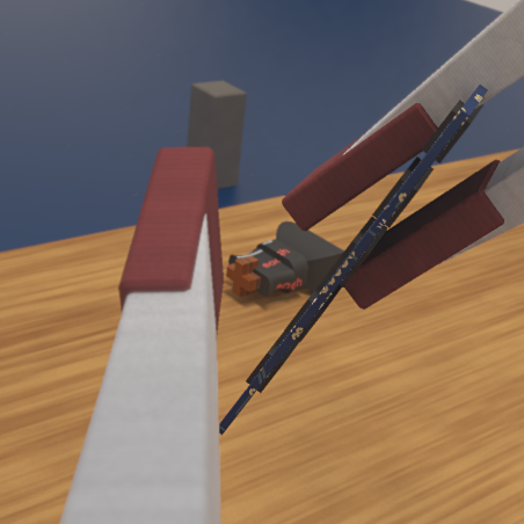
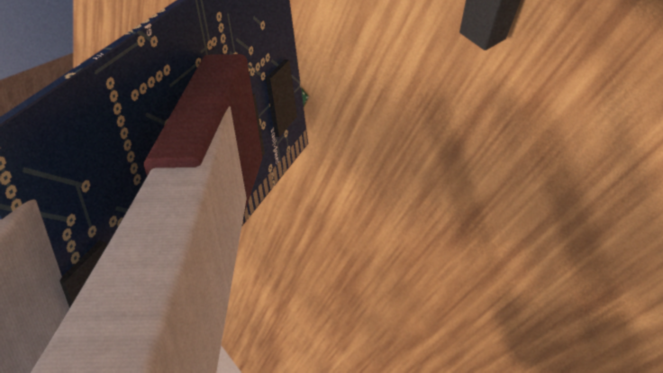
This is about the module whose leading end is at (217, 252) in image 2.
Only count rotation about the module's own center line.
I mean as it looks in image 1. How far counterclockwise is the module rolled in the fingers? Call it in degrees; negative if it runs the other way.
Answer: 17
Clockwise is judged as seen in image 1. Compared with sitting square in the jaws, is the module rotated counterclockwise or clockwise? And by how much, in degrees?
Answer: Counterclockwise, 17°
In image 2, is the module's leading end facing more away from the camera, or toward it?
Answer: Away
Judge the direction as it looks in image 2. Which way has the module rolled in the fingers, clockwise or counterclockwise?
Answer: Clockwise
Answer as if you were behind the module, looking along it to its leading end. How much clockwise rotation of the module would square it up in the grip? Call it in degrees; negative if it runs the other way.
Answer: -17
